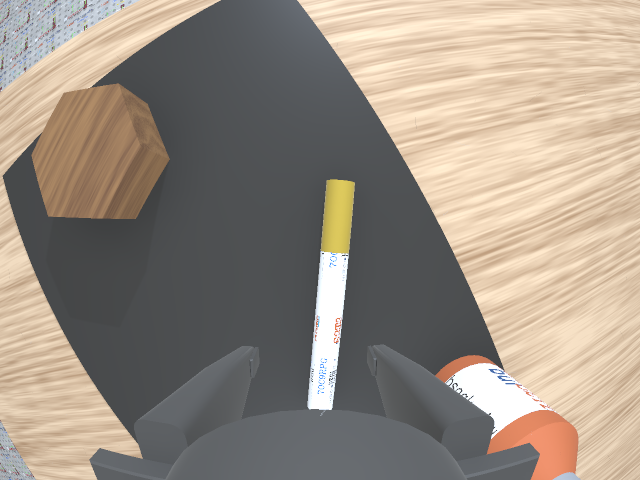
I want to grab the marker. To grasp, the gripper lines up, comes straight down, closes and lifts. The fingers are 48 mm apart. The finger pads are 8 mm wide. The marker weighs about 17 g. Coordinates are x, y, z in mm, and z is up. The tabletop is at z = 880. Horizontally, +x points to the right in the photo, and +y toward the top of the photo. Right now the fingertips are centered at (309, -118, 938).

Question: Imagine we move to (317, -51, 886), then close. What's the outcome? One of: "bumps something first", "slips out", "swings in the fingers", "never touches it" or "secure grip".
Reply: secure grip
